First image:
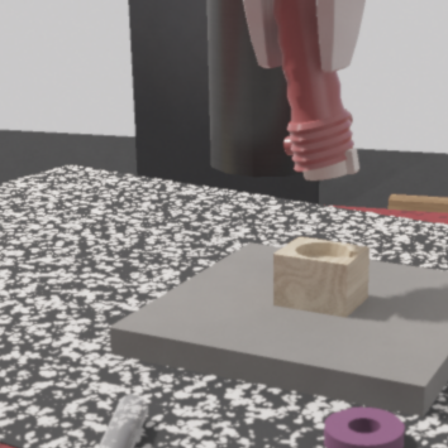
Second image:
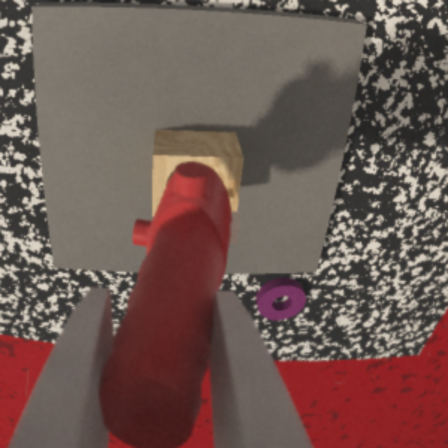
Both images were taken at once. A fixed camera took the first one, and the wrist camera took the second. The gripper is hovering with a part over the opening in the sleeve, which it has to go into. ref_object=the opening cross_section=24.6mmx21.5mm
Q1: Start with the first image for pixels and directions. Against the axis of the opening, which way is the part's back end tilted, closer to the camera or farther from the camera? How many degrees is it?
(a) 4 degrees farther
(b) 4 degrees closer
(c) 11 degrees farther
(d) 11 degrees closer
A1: a

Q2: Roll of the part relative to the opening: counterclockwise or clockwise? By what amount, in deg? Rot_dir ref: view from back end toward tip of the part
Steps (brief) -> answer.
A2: Across its tip, its midline runs from (304, 176) to (352, 172)
Matched to the opening, that would run from (304, 176) to (352, 172)
So it's rolled about 0°
Answer: 0 degrees

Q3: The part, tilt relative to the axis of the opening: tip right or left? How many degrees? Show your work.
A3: Tip at (328, 174)
50 mm back along its center line: (307, 44)
If it were straight, that would be at (330, 43)
The difference has a component of 23.5 px left
At about 2.67 px/mm, that's 23.5 / 2.67 = 8.8 mm
Its back end leans asin(8.8 / 50) = 10° that way, so its tip points right
Answer: right, 10 degrees

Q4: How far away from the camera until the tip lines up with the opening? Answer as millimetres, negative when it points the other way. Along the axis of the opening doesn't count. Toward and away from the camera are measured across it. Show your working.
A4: The first image: tip at (328, 174), opening at (322, 250)
The second image: tip at (197, 213), opening at (196, 188)
Let g be the gap along the axis, d the offset away from the first image's camera, and s the offset to the right in the first image
s ≈ 1.8 mm
In the first image it looks 29.6 mm out along the axis: 0.95 g + 0.31 d = 29.6
In the second image it looks 7.3 mm out along the axis: 0.51 g - 0.83 d - 0.22 s = 7.3
Solving: g = 28.5 mm, d = 8.2 mm
Answer: -8.2

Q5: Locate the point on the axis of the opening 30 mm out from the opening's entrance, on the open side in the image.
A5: (323, 175)

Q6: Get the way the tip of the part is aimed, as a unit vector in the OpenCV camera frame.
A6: [0.16, 0.94, 0.29]

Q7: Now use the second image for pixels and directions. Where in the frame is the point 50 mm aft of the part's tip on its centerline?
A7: (163, 345)

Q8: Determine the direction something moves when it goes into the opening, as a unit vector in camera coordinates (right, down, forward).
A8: [-0.06, -0.41, 0.91]

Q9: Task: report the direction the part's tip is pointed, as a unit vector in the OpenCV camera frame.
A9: [0.12, -0.40, 0.91]

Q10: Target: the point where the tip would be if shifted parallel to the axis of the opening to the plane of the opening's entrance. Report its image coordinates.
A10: (193, 167)

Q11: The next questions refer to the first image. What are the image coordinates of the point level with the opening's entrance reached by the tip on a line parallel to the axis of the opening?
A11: (326, 244)
